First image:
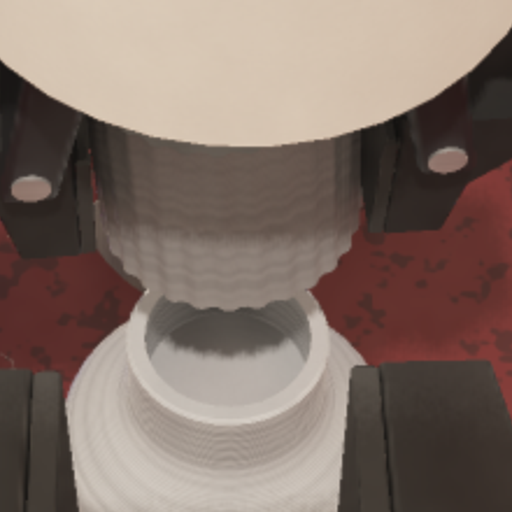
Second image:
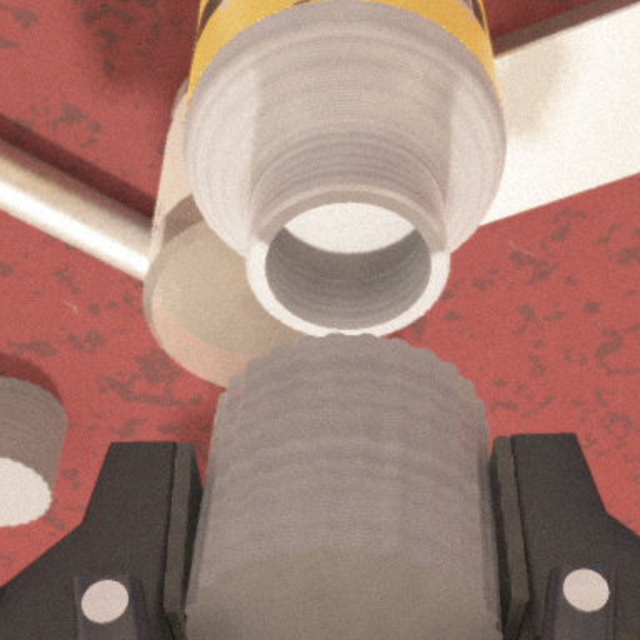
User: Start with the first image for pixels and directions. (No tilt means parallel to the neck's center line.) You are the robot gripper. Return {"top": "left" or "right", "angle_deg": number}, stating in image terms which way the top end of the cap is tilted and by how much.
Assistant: {"top": "left", "angle_deg": 3.2}

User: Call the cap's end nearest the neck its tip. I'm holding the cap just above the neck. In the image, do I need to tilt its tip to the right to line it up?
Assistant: No
